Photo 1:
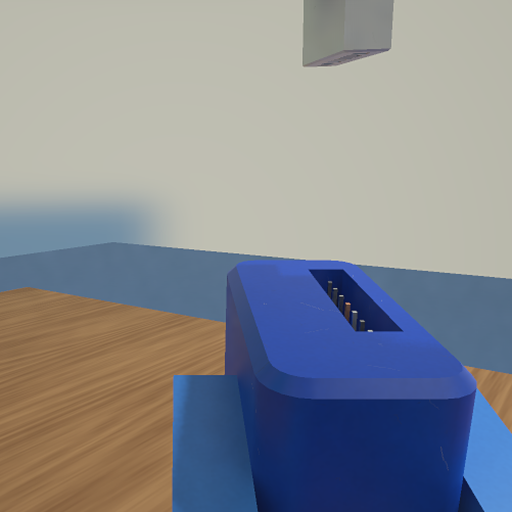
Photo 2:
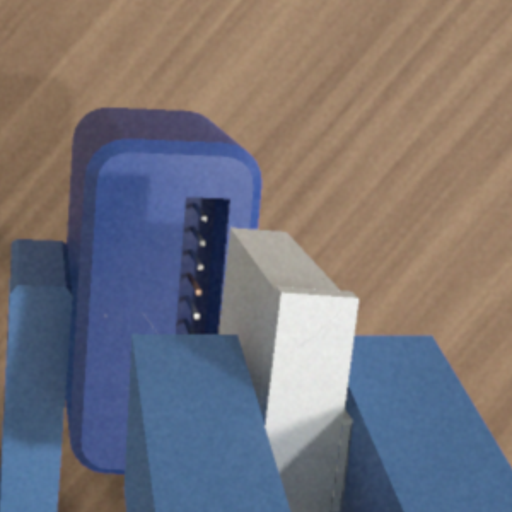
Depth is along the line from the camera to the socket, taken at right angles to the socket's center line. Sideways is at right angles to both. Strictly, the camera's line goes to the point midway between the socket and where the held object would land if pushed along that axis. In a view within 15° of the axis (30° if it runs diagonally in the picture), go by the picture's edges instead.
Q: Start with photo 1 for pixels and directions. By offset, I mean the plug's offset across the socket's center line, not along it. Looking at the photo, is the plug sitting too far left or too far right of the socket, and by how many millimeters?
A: Too far left, 4 mm
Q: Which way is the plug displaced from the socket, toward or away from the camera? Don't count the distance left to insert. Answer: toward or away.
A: away
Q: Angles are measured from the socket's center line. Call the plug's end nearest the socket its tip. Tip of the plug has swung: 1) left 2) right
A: 2
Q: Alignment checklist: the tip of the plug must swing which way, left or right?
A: left
